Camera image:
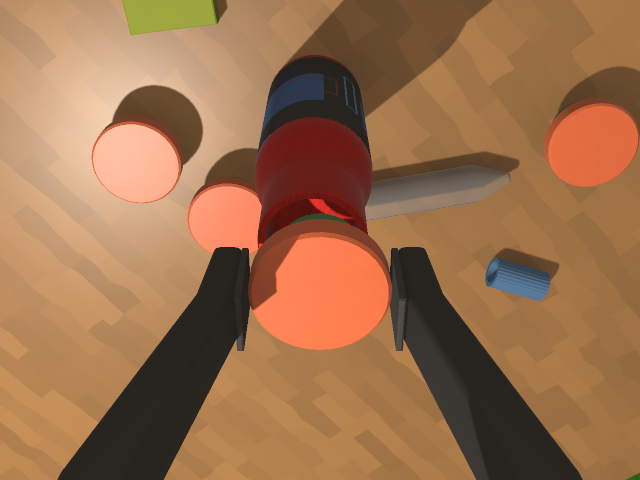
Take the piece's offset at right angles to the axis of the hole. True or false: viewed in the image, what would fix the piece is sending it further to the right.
False
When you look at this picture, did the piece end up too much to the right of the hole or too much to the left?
right
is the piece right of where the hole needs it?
yes
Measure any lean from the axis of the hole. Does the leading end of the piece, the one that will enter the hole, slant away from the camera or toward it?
toward
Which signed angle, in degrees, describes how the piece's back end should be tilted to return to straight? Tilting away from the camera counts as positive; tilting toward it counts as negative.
-1.6°
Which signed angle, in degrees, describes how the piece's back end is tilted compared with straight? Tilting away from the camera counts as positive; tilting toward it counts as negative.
+1.6°
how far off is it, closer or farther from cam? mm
farther, 2 mm
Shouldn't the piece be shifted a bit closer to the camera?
Yes
